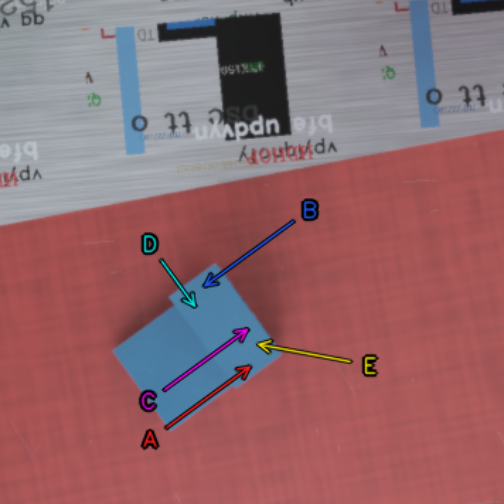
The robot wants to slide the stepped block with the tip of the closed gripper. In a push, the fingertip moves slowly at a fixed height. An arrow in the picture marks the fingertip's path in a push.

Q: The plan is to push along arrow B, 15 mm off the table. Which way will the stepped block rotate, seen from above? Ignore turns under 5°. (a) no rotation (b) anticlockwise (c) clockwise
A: b

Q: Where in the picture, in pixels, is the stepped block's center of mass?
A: (215, 335)

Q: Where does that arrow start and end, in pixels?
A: From (293, 221) to (205, 285)
